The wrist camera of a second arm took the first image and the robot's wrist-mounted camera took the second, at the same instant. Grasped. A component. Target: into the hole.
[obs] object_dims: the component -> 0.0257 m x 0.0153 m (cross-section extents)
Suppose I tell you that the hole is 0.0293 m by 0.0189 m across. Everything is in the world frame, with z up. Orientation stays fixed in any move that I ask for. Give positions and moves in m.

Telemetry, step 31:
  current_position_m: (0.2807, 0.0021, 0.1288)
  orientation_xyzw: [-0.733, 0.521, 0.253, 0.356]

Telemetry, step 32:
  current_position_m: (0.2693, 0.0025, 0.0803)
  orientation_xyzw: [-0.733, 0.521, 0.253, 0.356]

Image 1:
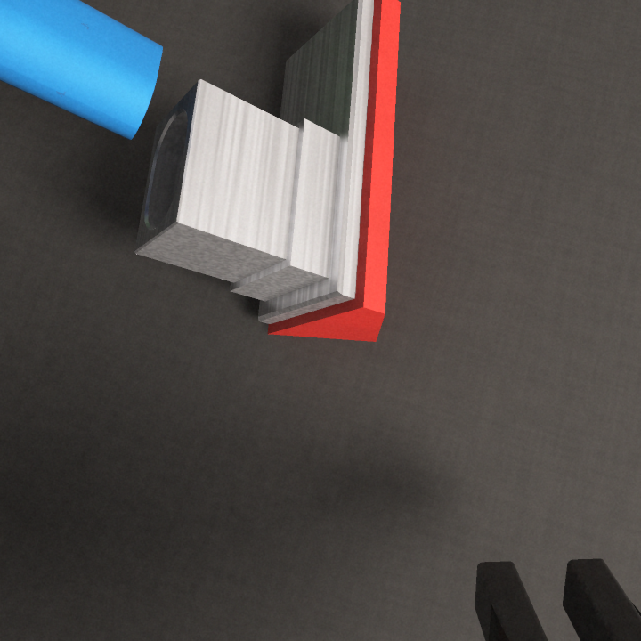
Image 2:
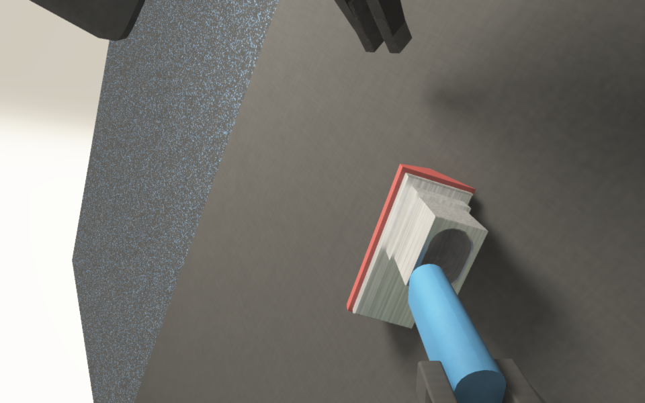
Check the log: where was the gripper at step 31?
(0.2807, 0.0021, 0.1288)

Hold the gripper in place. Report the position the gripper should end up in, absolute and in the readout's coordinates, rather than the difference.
(0.2693, 0.0025, 0.0803)
